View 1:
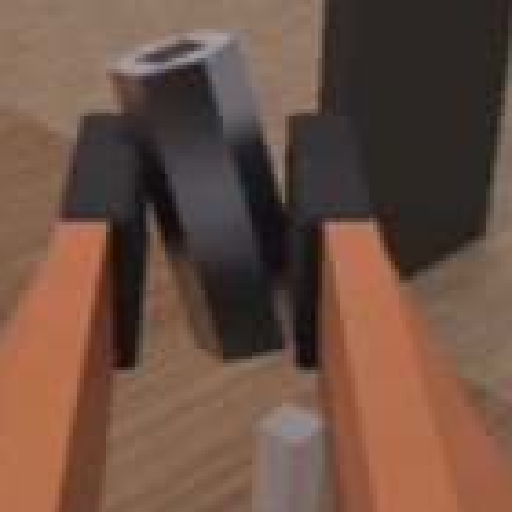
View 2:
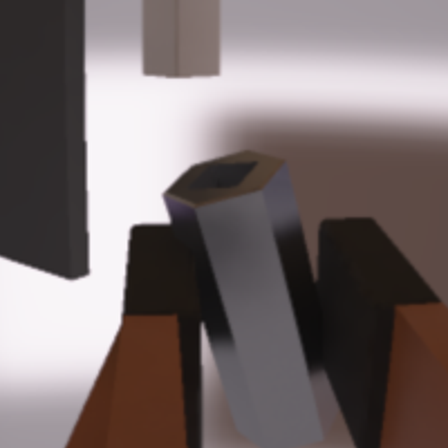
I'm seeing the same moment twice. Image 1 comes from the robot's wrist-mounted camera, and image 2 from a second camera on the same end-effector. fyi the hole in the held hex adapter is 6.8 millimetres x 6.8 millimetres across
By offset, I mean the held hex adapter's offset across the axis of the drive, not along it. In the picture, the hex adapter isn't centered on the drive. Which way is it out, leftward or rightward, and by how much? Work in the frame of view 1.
Leftward, 5 mm

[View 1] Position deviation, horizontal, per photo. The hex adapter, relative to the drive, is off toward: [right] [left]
Left

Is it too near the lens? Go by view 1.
No

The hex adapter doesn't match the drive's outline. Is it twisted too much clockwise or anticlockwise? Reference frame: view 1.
clockwise

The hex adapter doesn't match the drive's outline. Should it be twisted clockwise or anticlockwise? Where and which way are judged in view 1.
anticlockwise

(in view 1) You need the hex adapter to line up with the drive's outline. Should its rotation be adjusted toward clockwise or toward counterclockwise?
It should be adjusted toward counterclockwise.

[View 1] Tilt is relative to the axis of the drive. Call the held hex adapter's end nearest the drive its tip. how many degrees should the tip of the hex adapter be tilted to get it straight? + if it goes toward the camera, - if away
-7.9°

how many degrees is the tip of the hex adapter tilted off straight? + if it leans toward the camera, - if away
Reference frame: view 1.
+7.9°

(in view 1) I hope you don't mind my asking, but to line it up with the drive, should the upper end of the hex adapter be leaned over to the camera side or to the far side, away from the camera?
Camera side

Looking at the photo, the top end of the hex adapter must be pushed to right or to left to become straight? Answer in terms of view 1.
right

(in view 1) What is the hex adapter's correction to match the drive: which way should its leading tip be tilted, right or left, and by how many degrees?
Left, 16.8 degrees

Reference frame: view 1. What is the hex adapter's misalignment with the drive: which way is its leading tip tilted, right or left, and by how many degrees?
Right, 16.8 degrees
